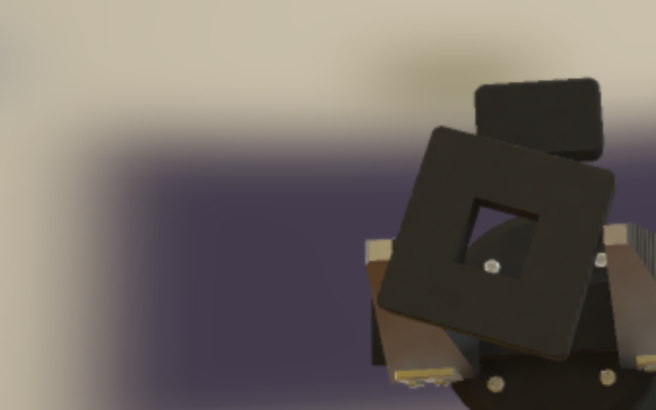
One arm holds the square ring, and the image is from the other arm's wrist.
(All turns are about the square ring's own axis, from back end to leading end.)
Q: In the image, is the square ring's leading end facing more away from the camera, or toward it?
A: Toward

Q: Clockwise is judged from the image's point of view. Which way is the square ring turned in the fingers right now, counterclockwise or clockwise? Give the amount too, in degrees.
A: Clockwise, 19.3°

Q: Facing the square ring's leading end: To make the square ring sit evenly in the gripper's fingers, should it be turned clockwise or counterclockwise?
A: Counterclockwise

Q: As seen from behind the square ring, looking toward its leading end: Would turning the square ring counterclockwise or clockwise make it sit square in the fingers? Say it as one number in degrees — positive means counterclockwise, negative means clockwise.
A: -19.3

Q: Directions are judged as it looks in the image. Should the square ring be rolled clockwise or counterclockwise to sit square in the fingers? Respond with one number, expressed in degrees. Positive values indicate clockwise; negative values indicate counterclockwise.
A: -19.3
